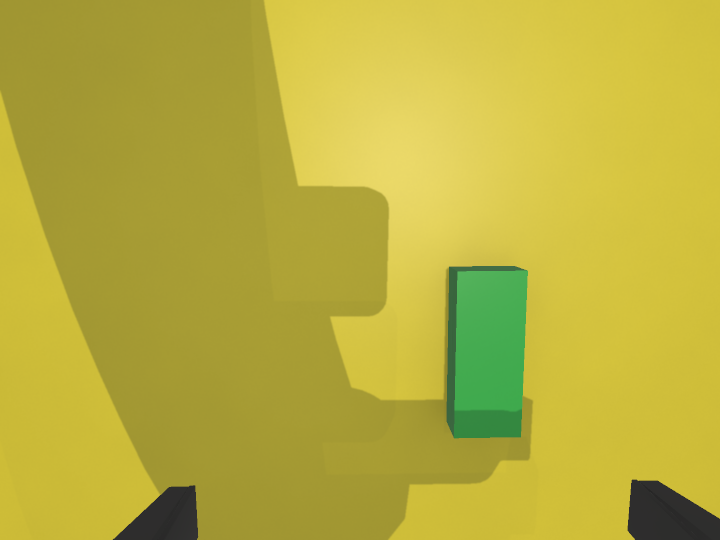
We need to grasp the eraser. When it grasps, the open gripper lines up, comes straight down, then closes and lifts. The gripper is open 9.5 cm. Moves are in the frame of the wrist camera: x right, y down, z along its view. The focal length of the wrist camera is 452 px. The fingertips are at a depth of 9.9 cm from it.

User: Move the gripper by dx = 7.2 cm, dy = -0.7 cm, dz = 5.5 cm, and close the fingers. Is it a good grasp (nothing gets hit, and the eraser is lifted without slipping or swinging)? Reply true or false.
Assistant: false
